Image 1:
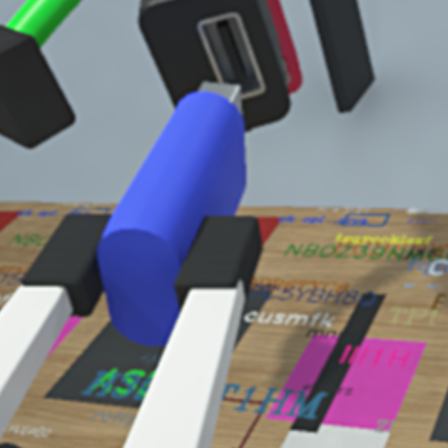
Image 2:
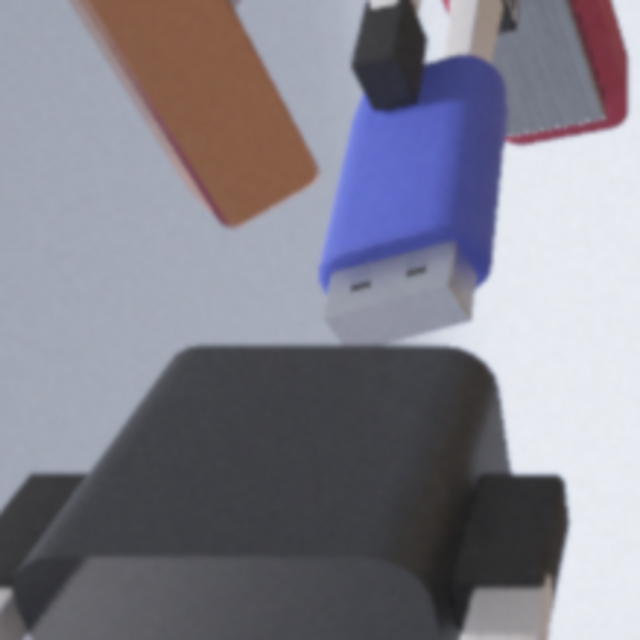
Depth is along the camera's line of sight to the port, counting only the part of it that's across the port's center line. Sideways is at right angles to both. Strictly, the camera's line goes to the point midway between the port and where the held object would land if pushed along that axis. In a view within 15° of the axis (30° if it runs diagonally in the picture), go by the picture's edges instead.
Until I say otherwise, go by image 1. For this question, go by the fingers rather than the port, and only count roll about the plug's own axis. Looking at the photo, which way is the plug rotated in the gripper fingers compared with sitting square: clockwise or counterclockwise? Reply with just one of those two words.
clockwise
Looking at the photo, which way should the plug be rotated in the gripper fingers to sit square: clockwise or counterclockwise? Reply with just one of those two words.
counterclockwise
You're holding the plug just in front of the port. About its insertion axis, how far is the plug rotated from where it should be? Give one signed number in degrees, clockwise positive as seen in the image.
+16°
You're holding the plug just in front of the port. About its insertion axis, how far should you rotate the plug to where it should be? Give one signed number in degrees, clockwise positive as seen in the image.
-16°
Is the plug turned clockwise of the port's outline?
Yes.
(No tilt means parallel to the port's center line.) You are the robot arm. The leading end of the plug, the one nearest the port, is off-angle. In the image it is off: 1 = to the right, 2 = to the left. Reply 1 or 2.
1
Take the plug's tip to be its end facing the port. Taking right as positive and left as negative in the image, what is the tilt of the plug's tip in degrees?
15°
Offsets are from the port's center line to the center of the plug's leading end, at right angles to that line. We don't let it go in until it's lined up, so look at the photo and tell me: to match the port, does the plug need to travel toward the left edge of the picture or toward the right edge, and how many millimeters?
Toward the right edge, 2.5 mm
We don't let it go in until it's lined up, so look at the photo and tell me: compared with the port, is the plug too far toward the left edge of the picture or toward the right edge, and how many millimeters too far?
Toward the left edge, 2.5 mm
